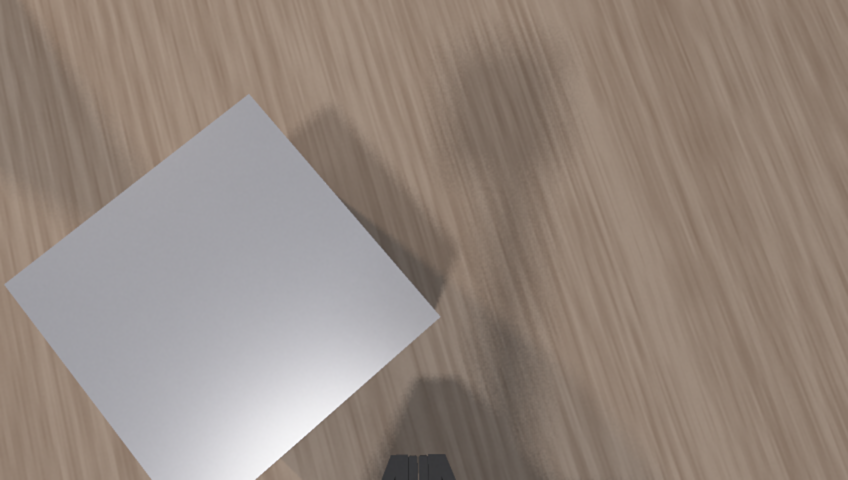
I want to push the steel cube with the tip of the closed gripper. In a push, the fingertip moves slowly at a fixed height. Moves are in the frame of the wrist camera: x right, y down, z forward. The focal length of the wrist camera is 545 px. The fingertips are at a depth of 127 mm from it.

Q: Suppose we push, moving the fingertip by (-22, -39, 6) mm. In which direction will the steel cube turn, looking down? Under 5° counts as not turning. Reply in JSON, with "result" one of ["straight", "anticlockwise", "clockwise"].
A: {"result": "anticlockwise"}

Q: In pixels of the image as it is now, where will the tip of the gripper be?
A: (328, 299)

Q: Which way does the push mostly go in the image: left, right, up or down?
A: up

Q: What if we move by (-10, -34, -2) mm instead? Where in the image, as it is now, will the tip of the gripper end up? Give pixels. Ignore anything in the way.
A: (373, 326)

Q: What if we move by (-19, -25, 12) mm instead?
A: (342, 354)
